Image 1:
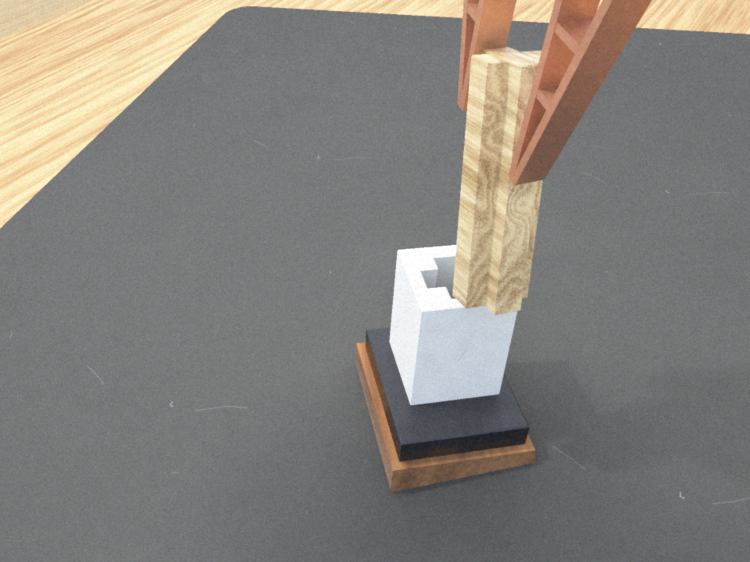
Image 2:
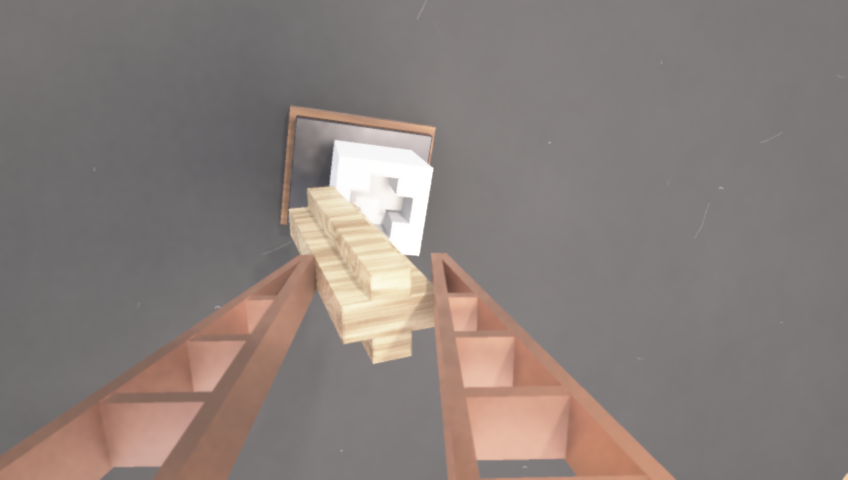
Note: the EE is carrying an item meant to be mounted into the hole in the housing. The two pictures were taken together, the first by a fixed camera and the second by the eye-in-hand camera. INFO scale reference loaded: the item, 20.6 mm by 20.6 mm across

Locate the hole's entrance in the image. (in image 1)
(456, 274)
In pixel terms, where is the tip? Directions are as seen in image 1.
(489, 297)
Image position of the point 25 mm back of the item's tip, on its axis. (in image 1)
(497, 220)
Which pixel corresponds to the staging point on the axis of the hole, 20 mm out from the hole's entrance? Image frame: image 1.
(464, 222)
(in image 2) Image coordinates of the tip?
(322, 218)
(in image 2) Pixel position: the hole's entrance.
(381, 208)
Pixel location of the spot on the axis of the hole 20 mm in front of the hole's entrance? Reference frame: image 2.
(389, 224)
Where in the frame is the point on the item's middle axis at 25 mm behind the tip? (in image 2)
(340, 243)
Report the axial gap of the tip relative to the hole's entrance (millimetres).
6.0 mm
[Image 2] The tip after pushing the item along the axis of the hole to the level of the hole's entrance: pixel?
(321, 213)
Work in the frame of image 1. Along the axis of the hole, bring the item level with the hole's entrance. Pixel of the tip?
(486, 312)
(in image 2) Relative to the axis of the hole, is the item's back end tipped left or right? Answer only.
right
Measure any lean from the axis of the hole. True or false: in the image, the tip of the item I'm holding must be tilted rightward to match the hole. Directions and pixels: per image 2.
True
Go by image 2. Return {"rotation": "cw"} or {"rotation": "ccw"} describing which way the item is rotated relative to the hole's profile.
{"rotation": "ccw"}
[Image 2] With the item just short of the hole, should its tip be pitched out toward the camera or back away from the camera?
Back away from the camera
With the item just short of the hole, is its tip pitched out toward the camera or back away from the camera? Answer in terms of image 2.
Out toward the camera
